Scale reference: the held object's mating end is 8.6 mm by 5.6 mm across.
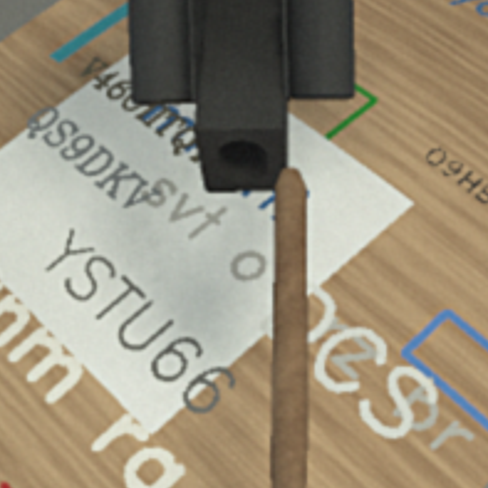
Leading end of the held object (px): [290, 175]
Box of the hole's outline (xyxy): [216, 140, 267, 182]
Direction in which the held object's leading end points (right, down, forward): [0.02, -0.94, 0.33]
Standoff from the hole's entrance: 3.6 mm
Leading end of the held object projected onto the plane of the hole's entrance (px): [290, 160]
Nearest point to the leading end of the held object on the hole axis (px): [241, 177]
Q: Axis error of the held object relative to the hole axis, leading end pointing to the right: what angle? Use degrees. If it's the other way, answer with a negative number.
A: 0
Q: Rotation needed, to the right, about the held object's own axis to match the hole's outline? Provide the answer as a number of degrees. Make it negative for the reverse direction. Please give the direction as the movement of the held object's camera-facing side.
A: -4
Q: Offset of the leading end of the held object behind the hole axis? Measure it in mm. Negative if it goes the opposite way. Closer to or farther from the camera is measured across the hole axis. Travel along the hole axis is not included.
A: -0.7
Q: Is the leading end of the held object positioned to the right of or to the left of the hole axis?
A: Right
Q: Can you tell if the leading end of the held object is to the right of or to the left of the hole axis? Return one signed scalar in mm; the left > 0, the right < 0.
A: -8.7
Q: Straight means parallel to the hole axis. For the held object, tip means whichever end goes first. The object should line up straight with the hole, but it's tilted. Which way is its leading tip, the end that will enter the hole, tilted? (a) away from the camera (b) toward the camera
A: b
